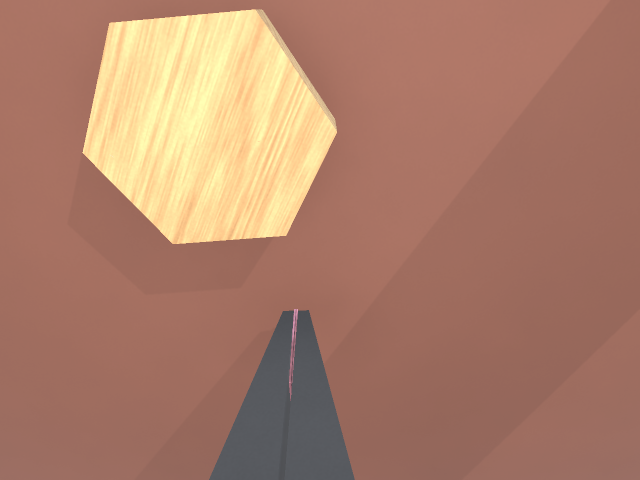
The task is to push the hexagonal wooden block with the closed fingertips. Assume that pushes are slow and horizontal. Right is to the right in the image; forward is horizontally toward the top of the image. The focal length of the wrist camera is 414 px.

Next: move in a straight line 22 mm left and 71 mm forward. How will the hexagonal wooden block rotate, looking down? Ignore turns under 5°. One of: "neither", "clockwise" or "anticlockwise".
neither

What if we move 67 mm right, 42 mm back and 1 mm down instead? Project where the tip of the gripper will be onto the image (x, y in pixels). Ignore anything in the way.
(463, 401)
